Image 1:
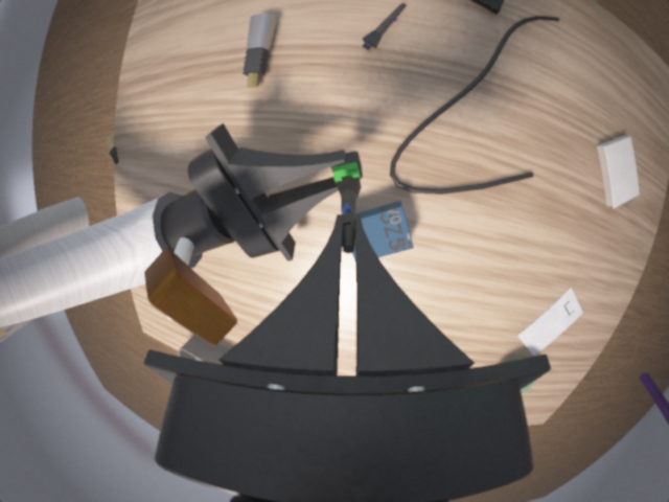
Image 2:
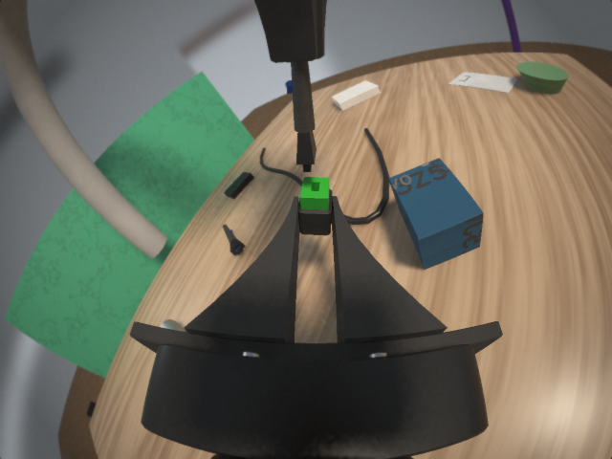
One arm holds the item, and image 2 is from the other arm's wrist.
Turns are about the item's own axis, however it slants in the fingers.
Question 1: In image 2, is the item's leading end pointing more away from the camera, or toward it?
away
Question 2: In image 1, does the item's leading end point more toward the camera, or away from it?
away
